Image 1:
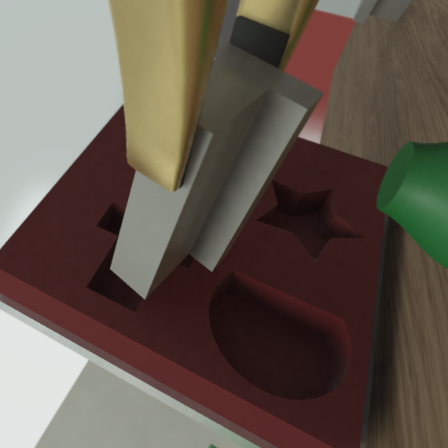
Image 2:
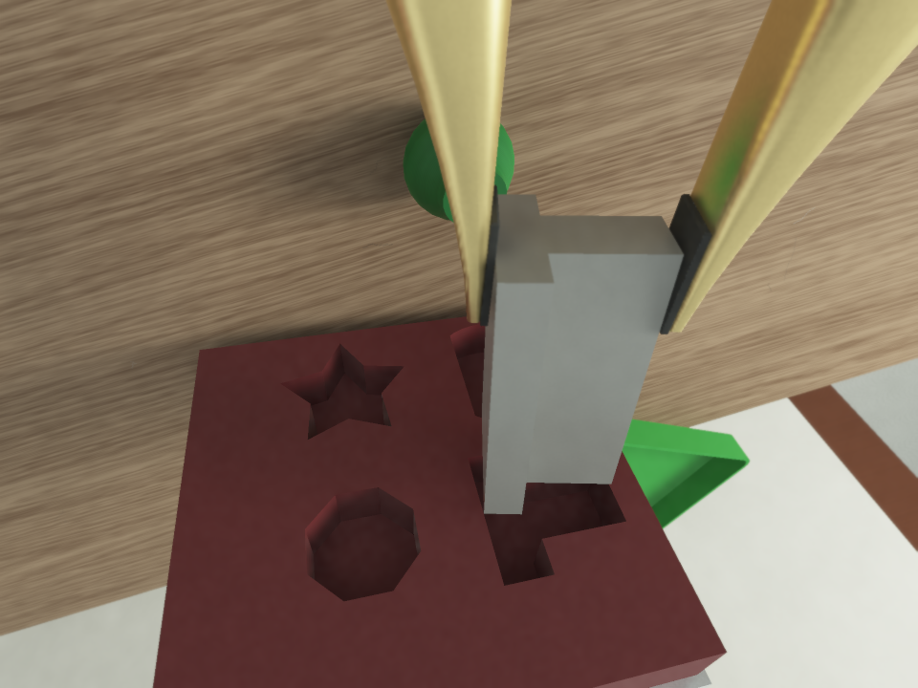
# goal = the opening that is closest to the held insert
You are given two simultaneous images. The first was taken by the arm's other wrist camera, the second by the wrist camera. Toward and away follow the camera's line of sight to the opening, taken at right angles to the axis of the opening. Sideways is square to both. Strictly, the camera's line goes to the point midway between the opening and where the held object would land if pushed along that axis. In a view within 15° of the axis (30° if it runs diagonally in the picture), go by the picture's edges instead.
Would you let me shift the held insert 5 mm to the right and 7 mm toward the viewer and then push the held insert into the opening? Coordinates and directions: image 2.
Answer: Not yet. Tilt the held insert's rear end 4° to the right and 3° toward the viewer, pivoting on its leading end. Turn it 14° anticlockwise, as seen from its rear end. Then make that move, and slide it straight in.
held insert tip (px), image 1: (159, 252)
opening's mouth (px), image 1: (134, 257)
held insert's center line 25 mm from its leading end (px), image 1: (176, 210)
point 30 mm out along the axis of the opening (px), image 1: (142, 207)
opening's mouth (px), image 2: (549, 503)
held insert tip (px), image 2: (544, 460)
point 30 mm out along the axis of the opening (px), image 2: (569, 445)
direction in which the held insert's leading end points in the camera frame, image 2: [0.01, 0.76, 0.65]
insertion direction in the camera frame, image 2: [-0.04, 0.70, 0.71]
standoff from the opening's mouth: 10 mm
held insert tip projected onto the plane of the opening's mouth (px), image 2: (539, 477)
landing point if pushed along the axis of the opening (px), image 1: (155, 267)
